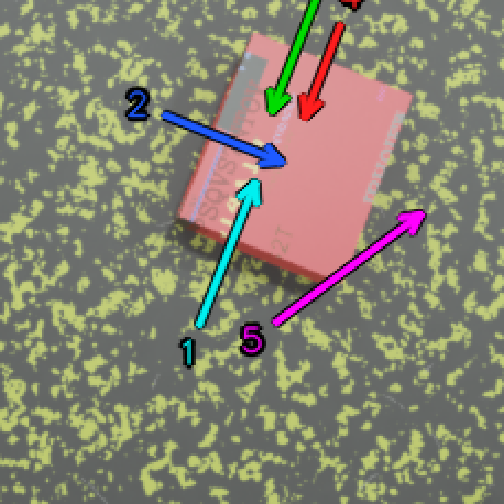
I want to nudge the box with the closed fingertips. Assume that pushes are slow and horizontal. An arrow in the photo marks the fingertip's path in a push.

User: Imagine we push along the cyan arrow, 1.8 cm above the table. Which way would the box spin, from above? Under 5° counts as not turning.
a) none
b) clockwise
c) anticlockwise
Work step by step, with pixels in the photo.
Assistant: The push goes from (199, 324) to (254, 183).
In the photo, it goes mostly up.
The center of mass is at (290, 160). Projected to the push's height, it's at (293, 157).
The push's line passes left of the center of mass.
Pushing up, left of the center of mass, turns it clockwise.
Answer: b
